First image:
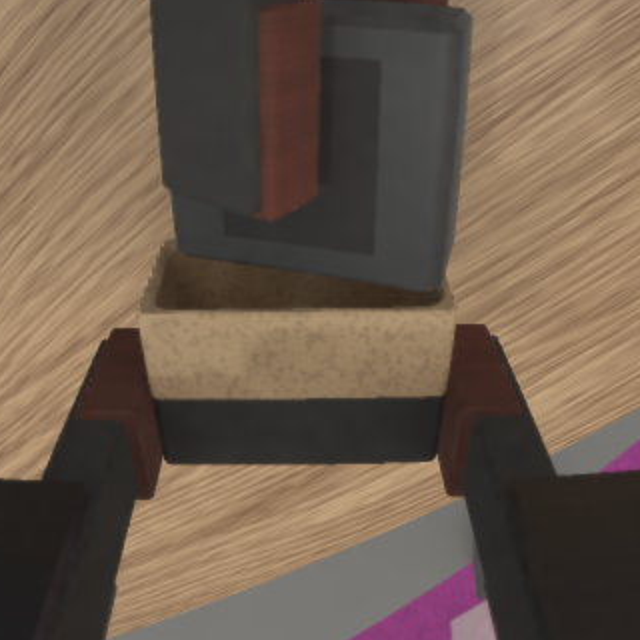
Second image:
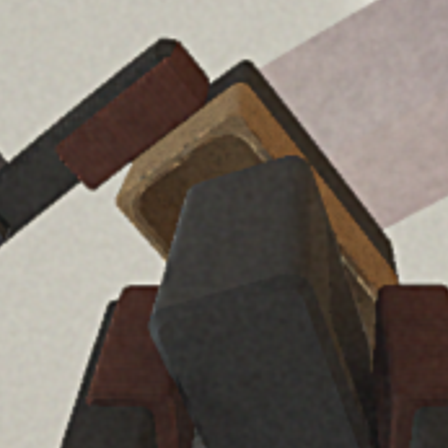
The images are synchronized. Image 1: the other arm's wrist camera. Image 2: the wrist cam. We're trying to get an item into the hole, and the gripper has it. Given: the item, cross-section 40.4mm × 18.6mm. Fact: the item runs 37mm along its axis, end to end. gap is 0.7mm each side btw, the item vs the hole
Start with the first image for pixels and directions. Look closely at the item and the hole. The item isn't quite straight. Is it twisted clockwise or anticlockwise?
clockwise

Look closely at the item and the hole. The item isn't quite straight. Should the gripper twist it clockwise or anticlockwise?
anticlockwise

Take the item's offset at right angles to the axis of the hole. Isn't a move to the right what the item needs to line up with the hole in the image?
No

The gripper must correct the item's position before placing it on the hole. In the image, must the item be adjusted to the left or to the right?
To the left

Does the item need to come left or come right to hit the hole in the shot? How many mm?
Left, 3 mm

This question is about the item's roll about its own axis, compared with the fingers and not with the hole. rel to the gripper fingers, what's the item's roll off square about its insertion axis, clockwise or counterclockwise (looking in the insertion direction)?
counterclockwise

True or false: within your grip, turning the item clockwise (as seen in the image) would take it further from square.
False

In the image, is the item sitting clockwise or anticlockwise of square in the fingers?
anticlockwise

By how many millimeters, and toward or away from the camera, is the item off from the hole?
2 mm away from the camera.

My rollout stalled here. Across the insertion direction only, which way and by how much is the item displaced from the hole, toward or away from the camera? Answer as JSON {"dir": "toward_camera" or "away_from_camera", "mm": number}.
{"dir": "away_from_camera", "mm": 2}

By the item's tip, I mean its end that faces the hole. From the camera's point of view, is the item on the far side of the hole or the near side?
The far side
